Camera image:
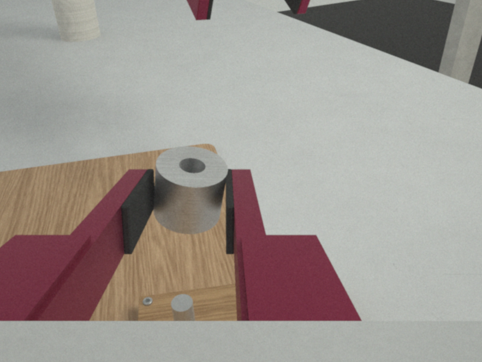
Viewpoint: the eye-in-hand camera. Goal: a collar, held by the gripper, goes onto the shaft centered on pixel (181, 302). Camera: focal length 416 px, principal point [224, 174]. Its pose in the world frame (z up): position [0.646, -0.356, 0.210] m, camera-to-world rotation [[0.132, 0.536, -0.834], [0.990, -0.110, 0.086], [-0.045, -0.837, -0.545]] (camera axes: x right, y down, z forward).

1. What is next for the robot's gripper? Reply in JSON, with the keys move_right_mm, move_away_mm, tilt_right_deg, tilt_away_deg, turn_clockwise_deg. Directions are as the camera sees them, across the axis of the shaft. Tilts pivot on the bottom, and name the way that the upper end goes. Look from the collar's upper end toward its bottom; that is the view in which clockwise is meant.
{"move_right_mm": -6.9, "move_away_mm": -10.1, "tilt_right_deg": -10, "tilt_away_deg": 4, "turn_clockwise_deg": 0}
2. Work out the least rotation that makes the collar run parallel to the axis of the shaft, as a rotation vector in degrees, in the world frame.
[10, -3, 0]
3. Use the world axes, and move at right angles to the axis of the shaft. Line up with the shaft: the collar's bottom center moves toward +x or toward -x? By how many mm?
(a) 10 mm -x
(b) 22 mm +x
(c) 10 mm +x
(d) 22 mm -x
c
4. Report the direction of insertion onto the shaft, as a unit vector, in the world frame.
[0.00, 0.00, -1.00]
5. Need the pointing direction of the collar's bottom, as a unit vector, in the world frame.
[-0.06, -0.18, -0.98]
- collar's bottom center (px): [186, 211]
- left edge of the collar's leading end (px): [153, 211]
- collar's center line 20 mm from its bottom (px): [191, 169]
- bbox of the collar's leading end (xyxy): [153, 191, 219, 234]
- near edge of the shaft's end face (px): [182, 311]
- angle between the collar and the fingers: 70°
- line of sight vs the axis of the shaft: 41°
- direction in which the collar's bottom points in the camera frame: [-0.14, 0.81, 0.57]
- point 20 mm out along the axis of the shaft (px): [176, 268]
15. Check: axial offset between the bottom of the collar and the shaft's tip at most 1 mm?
no
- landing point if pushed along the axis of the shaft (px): [195, 282]
